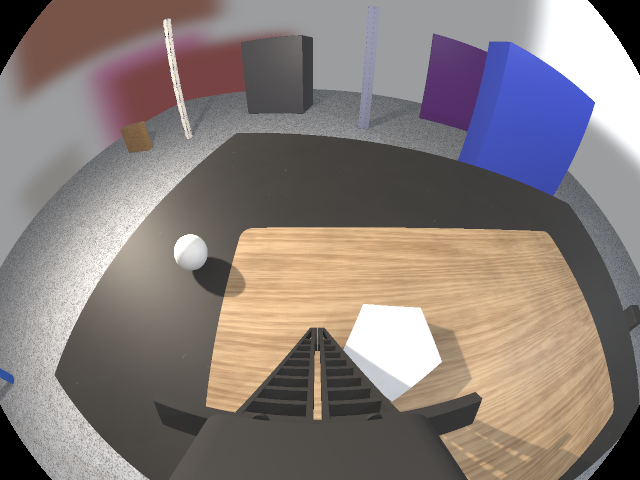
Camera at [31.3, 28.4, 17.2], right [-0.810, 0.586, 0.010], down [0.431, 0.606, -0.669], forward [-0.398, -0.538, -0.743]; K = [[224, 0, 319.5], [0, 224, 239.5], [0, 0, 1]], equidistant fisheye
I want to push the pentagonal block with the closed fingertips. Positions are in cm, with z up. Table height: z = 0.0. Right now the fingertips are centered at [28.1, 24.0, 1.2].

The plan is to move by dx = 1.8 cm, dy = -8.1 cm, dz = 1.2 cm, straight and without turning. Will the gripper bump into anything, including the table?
No.

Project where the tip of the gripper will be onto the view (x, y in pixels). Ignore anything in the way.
[245, 260]

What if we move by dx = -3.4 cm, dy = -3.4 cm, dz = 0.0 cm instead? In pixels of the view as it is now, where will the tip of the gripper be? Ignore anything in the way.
[326, 276]

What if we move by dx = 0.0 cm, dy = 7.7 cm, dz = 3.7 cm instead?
[403, 410]

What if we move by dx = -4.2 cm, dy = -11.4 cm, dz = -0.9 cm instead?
[287, 226]

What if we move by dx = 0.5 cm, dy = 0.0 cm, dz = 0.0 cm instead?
[311, 334]
